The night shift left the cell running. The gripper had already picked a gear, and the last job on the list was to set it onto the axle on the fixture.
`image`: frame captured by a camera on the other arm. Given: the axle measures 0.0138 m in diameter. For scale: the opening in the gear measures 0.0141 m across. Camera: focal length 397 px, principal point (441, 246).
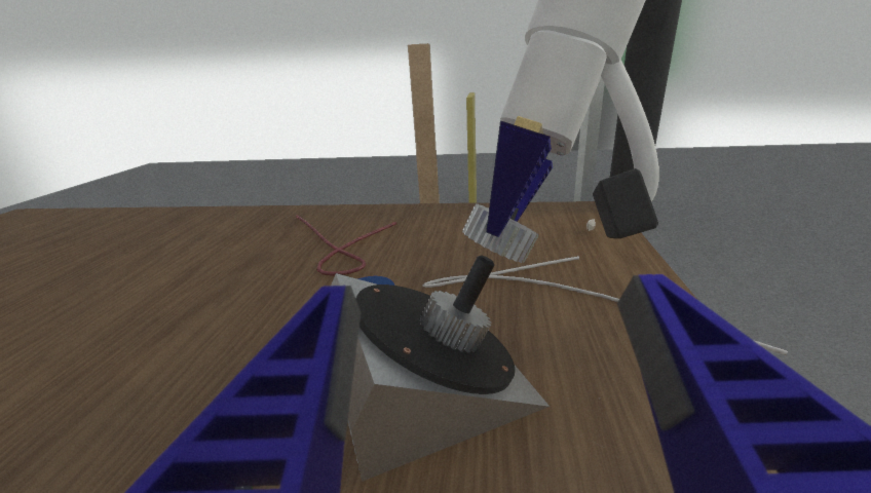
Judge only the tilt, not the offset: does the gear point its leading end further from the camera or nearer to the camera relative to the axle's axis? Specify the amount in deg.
0 degrees
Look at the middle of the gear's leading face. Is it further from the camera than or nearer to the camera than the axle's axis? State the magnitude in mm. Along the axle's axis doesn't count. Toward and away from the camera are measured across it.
Unclear from this view: somewhere between 3.0 mm nearer and 14.0 mm further. A closer look or another angle would help.
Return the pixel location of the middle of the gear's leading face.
(493, 246)
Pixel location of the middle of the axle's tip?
(487, 258)
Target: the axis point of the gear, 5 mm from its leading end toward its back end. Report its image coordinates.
(496, 239)
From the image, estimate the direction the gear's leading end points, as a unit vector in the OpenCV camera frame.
[-0.43, 0.88, 0.20]
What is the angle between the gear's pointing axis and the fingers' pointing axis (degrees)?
6
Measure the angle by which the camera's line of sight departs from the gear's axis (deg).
82
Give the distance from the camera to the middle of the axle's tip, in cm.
28.2 cm
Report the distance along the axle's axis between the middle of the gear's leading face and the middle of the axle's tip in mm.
9.8 mm
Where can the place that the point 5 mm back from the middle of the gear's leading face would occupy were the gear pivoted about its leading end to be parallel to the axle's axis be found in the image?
(496, 239)
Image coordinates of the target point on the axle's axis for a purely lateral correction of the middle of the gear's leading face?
(493, 246)
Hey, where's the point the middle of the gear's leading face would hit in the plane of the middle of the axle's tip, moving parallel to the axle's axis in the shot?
(486, 258)
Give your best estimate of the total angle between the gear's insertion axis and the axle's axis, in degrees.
0
